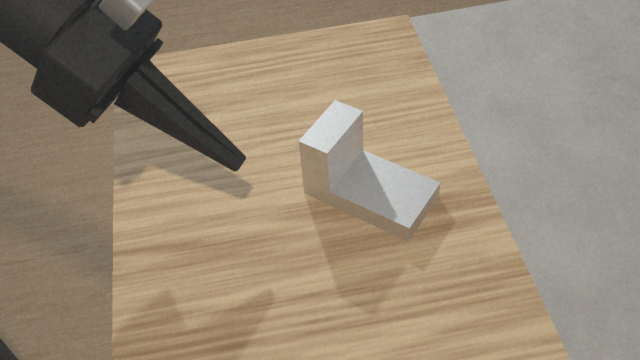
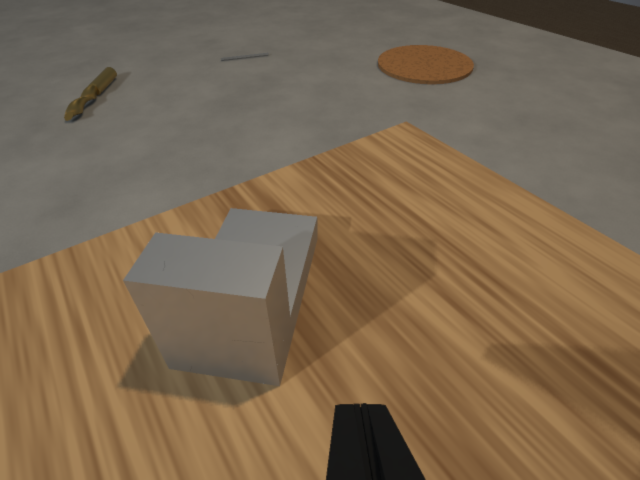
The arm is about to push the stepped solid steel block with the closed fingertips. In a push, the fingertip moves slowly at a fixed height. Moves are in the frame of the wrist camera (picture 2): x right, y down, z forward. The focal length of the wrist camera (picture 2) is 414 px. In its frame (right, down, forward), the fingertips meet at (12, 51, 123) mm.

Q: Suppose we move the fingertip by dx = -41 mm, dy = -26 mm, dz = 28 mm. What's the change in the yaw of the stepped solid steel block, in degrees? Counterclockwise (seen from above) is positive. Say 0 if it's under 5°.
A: 0

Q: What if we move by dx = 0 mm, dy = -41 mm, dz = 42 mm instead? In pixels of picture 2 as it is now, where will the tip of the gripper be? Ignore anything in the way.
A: (349, 264)
